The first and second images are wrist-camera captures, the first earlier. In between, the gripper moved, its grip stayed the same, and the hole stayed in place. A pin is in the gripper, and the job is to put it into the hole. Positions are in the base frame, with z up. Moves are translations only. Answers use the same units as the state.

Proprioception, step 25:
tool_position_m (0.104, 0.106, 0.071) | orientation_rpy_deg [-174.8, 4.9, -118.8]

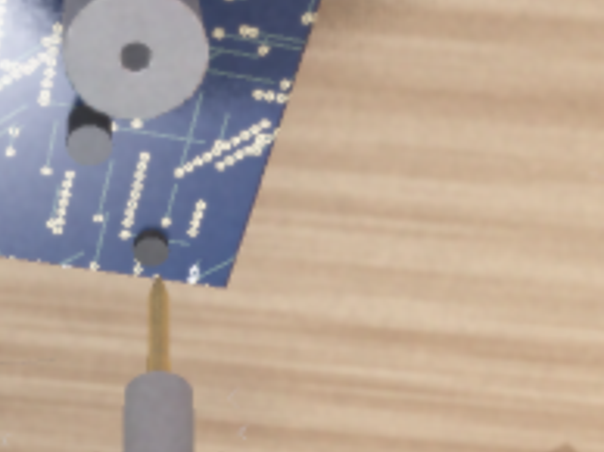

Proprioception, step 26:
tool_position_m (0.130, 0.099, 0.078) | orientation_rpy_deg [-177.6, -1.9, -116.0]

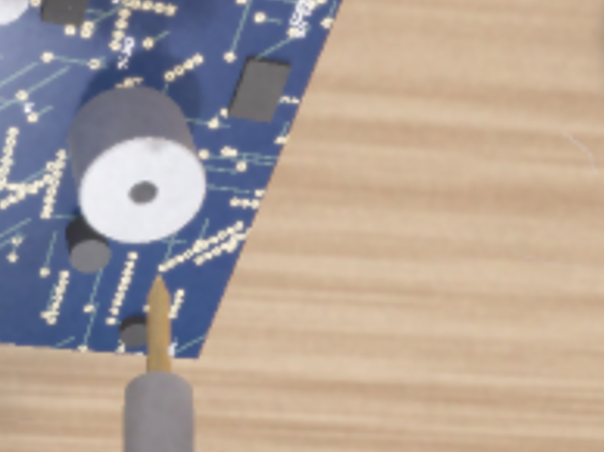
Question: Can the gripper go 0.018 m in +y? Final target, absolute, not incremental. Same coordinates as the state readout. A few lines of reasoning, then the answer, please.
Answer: Now at (0.130, 0.099, 0.078)
Move by (0.000, 0.018, 0.000)
x: 0.130 + 0.000 = 0.130
y: 0.099 + 0.018 = 0.117
z: 0.078 + 0.000 = 0.078
=> (0.130, 0.117, 0.078)
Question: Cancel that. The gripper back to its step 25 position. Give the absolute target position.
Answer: (0.104, 0.106, 0.071)
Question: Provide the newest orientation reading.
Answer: [-177.6, -1.9, -116.0]
